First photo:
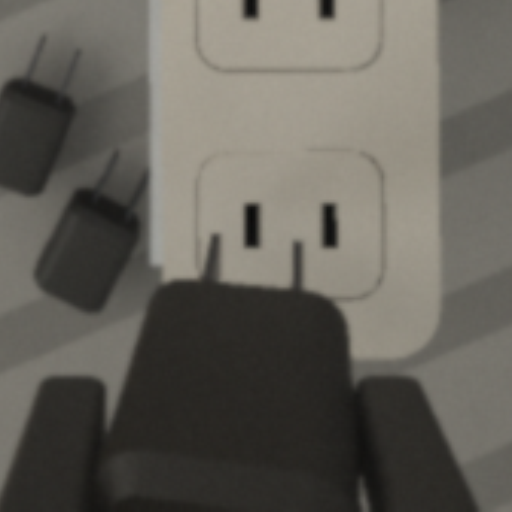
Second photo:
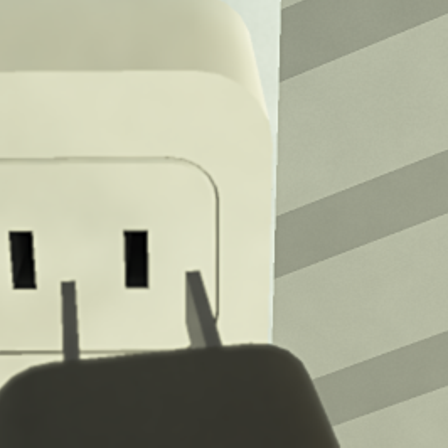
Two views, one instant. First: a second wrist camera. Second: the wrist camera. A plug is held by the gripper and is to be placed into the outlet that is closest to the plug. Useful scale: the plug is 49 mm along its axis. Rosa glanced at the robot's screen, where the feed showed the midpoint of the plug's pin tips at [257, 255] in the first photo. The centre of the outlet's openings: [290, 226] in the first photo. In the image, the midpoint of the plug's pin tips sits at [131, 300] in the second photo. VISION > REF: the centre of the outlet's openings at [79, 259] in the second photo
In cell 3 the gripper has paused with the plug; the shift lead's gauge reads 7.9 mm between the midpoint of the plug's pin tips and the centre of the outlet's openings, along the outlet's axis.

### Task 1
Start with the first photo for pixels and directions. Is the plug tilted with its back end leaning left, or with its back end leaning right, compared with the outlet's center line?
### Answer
left
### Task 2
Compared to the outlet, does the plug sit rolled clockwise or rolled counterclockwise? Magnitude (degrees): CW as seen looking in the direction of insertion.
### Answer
clockwise, 0.5°
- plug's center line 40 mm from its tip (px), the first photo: [230, 489]
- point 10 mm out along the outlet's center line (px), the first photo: [299, 263]
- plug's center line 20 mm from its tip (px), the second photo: [153, 439]
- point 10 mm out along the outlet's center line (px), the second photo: [68, 313]
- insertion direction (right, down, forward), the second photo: [0.00, -0.31, 0.95]
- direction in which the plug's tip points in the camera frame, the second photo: [-0.15, -0.31, 0.94]
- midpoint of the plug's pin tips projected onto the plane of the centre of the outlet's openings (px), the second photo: [135, 259]
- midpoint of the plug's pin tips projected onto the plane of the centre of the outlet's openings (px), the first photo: [253, 226]
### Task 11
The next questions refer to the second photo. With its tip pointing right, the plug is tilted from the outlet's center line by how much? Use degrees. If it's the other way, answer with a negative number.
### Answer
-8.4
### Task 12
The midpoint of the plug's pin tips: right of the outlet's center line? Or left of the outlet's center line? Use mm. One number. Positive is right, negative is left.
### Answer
6.1
